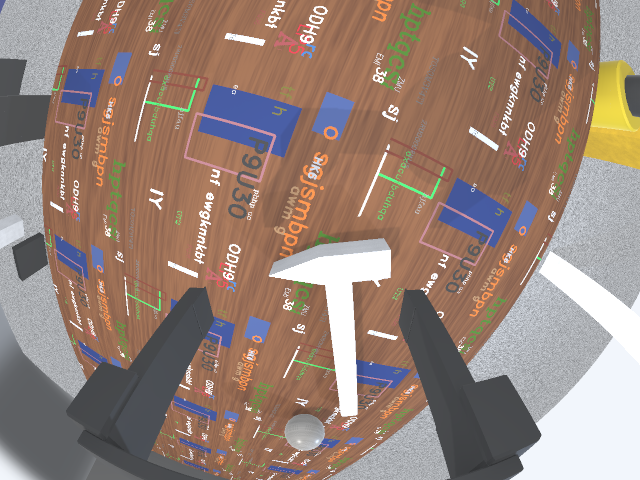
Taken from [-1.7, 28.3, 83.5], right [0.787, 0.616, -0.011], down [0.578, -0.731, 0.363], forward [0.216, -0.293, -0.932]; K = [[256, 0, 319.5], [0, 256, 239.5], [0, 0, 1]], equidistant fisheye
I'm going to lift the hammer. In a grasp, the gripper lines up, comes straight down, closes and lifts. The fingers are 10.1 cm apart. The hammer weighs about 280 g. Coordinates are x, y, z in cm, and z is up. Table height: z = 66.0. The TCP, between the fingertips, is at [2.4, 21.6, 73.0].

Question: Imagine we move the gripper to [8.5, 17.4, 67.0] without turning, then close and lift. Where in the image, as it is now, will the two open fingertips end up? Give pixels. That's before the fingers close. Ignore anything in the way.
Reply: [278, 332] and [395, 330]

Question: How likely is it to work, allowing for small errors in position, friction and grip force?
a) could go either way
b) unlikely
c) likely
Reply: c
